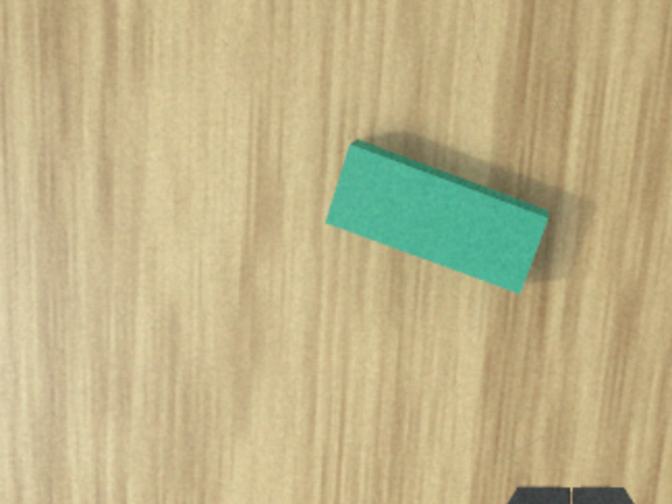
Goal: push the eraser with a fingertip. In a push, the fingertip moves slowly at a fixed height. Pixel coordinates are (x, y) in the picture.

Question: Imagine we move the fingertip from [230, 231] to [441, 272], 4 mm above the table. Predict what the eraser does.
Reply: It slides along with almost no turn.
